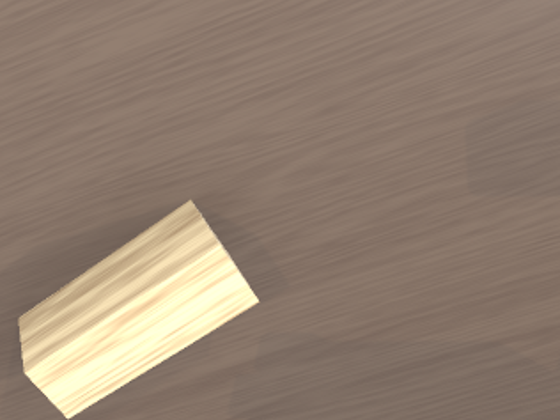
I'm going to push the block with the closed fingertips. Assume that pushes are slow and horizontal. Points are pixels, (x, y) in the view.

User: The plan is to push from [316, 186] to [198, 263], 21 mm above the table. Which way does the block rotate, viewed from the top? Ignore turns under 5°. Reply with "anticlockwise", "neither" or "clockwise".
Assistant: neither

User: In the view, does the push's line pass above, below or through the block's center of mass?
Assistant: Through it

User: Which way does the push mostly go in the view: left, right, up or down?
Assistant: left
